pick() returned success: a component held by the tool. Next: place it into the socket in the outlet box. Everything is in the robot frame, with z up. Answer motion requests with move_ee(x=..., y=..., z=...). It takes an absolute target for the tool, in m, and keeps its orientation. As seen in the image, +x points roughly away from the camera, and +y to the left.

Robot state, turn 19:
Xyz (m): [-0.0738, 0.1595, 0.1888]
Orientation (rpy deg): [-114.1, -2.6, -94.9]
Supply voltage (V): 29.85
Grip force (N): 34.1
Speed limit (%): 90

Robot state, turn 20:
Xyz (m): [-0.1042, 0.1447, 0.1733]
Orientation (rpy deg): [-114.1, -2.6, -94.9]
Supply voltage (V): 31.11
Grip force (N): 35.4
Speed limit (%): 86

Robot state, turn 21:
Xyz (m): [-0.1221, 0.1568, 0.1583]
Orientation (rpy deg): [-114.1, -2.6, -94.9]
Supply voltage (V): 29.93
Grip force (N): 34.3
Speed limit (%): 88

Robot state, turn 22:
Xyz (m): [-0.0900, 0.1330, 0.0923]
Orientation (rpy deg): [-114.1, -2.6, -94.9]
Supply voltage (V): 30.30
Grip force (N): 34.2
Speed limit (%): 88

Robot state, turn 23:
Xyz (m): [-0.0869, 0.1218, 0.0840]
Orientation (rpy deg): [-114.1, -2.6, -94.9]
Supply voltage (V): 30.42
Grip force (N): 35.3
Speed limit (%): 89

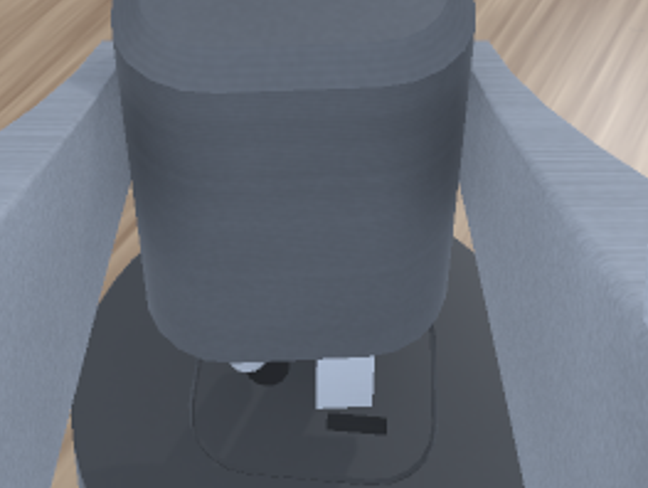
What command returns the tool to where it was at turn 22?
move_ee(x=-0.0900, y=0.1330, z=0.0923)

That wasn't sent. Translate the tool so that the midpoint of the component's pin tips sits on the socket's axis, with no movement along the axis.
move_ee(x=-0.0875, y=0.1195, z=0.0840)
